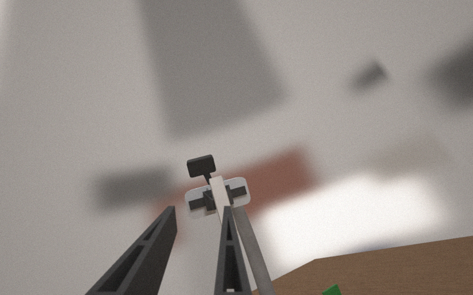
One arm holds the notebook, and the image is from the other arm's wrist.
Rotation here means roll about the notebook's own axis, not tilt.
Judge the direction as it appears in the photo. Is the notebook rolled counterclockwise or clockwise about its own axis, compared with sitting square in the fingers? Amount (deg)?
1.3° counterclockwise
